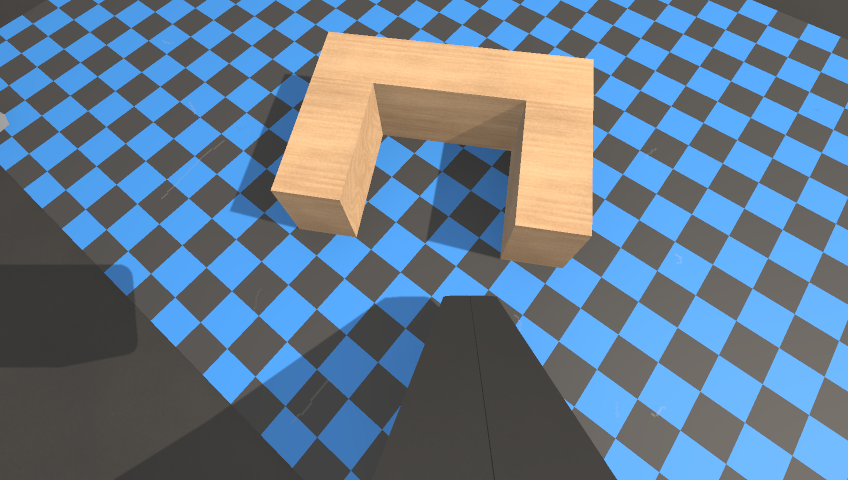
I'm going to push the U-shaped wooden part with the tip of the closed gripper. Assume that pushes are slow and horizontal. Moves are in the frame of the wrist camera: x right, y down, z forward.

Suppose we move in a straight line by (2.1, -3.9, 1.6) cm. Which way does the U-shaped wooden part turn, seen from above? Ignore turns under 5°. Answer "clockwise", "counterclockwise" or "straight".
counterclockwise

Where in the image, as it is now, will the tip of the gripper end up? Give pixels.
(526, 180)
